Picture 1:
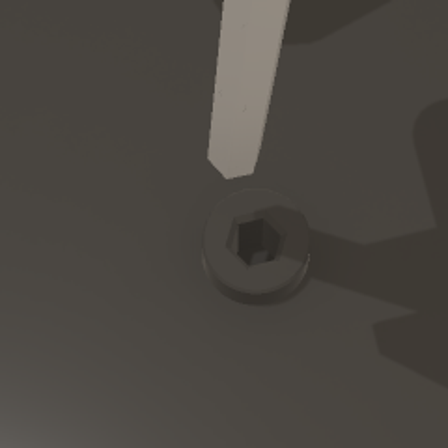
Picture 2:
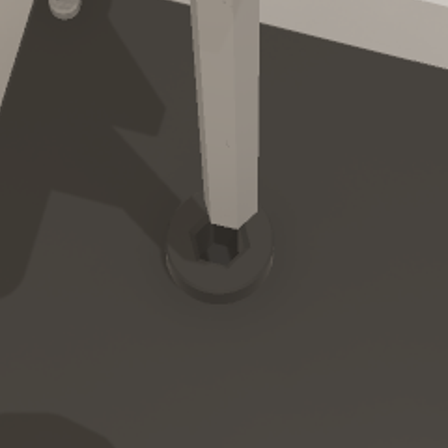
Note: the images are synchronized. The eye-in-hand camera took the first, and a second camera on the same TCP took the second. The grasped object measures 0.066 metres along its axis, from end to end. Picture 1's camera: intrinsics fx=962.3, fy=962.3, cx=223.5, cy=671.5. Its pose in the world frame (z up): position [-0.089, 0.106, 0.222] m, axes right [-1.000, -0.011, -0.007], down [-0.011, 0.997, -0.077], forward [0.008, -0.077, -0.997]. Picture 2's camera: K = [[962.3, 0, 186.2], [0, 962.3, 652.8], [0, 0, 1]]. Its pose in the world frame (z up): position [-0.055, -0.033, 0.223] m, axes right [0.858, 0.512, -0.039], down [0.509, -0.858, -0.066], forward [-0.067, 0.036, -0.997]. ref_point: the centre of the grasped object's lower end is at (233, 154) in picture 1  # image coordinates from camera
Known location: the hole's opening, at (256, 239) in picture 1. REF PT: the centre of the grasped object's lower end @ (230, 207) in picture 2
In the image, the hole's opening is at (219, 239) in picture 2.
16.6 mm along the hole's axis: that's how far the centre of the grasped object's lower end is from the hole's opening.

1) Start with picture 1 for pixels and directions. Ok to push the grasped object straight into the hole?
Not yet. Tilt the grasped object's upper end 5° to the left and 5° away from the viewer, pivoting on its tip. Shift the grasped object 4 mm to the right and 3 mm toward the viewer. Then slide it straight in.
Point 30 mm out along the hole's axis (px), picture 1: (262, 108)
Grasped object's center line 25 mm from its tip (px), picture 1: (252, 32)
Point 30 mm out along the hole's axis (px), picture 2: (218, 115)
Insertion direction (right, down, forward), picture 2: [0.04, 0.07, 1.00]
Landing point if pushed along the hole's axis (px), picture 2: (230, 265)
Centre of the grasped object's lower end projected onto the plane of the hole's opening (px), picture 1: (233, 221)

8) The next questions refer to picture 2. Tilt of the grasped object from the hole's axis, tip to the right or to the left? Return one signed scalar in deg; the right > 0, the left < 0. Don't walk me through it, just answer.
2

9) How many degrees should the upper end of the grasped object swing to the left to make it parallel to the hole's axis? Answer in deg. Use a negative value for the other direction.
-2
